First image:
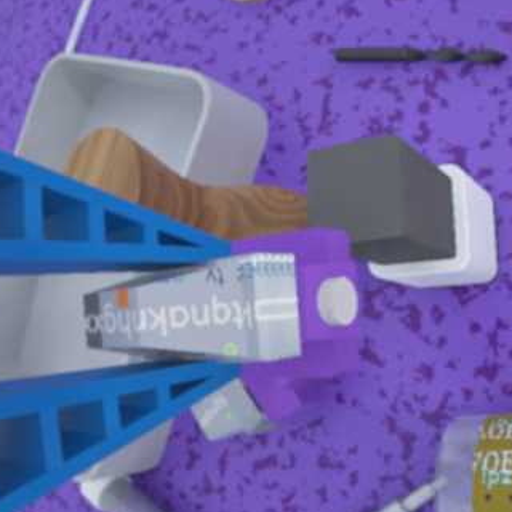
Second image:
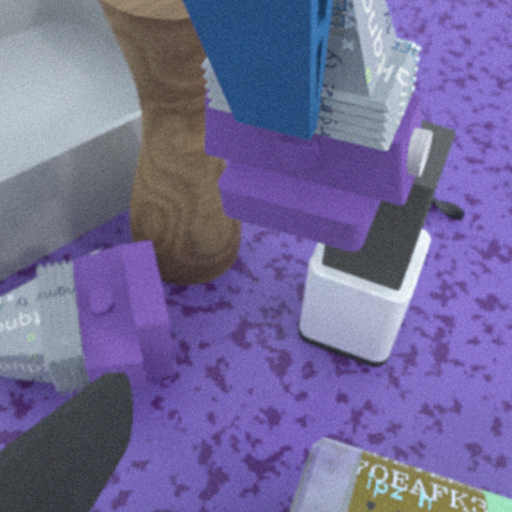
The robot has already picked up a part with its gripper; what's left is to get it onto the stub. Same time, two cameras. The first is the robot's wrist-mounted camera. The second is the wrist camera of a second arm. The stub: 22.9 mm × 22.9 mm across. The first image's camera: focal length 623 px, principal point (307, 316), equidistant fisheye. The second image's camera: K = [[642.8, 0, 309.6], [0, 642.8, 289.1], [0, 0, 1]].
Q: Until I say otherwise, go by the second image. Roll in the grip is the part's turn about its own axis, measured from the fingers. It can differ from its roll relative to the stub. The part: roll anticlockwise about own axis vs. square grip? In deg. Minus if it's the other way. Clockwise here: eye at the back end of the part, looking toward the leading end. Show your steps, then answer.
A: Across its leading end, its midline runs from (249, 165) to (381, 200)
Square in the fingers, that would run from (249, 165) to (381, 200)
So it's rolled about 0°
So: 0

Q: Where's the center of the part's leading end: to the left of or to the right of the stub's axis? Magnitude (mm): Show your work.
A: Leading end at (313, 182), stub at (400, 144)
Gap along the axis ≈ 3.0 mm
Pushed straight on, it lands at (312, 193)
Its miss has a component of 75.8 px to the left
Scale that way ≈ 4.42 px/mm
Offset = 75.8 / 4.42 = 17.1 mm
So: left, 17.1 mm

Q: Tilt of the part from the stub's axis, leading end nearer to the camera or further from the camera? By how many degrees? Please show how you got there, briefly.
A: Leading end at (313, 182)
10 mm back along its center line: (313, 148)
If it were straight, that would be at (318, 146)
The difference has a component of 2.7 px nearer to the camera
At about 3.31 px/mm, that's 2.7 / 3.31 = 0.8 mm
Its back end leans asin(0.8 / 10) = 5° that way, so its leading end points further from the camera
So: further, 5°

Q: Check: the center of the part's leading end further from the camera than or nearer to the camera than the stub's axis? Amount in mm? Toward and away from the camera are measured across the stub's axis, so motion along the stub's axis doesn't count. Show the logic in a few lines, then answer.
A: The second image: leading end at (313, 182), stub at (400, 144)
The first image: leading end at (296, 304), stub at (352, 190)
Let g be the gap along the axis, d the offset away from the second image's camera, and s the offset to the right in the second image
s ≈ -17.1 mm
In the second image it looks -12.0 mm out along the axis: 0.78 g + 0.62 d + 0.04 s = -12.0
In the first image it looks 27.8 mm across the axis (down is positive): -0.75 d - 0.66 s = 27.8
Solving: g = 3.0 mm, d = -22.0 mm
So: nearer, 22.0 mm

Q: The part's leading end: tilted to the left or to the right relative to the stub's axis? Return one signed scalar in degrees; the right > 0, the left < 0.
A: 6
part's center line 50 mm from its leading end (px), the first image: (111, 319)
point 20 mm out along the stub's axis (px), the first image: (306, 168)
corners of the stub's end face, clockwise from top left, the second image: (368, 103), (456, 130), (435, 190), (339, 158)
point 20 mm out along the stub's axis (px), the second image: (420, 70)
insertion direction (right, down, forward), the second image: [-0.10, 0.60, 0.79]
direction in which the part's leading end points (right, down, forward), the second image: [0.01, 0.55, 0.83]
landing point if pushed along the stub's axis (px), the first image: (303, 305)
